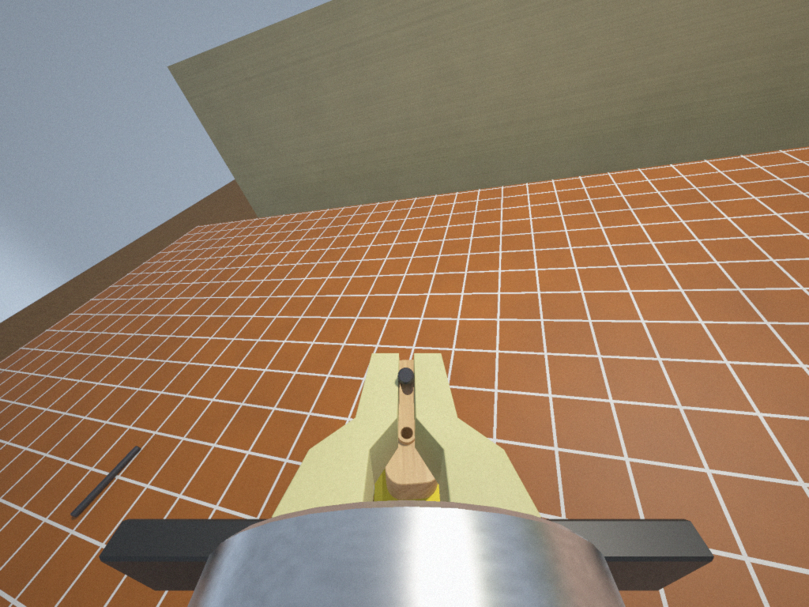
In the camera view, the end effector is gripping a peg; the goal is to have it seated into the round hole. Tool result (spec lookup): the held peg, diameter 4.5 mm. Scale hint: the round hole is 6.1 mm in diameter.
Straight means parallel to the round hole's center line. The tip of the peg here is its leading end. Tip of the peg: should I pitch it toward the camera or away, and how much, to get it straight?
Toward, 28°
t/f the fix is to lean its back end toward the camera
false
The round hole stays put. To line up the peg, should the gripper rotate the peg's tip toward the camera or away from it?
Rotate the tip 28° toward the camera.
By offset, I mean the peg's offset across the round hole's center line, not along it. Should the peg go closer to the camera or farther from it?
Farther
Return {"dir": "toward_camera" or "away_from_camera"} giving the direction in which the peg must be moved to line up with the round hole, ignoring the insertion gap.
{"dir": "away_from_camera"}
